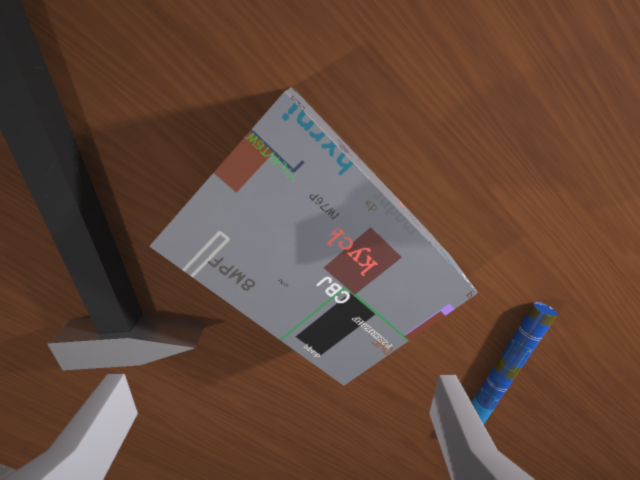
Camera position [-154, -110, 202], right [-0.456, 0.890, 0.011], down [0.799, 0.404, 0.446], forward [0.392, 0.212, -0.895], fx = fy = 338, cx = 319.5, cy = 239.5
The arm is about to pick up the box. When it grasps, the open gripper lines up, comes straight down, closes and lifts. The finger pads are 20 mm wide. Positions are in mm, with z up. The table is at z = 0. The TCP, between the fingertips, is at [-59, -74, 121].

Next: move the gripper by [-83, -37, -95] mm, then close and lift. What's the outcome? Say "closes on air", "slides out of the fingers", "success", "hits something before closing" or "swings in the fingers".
slides out of the fingers

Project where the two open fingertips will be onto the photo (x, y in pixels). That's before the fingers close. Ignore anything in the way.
[191, 93] and [410, 97]

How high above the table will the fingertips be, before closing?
27 mm

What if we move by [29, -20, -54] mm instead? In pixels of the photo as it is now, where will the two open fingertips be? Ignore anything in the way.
[131, 326] and [336, 327]

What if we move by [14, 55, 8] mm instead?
[260, 479] and [537, 479]

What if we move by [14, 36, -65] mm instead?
[248, 330] and [435, 331]
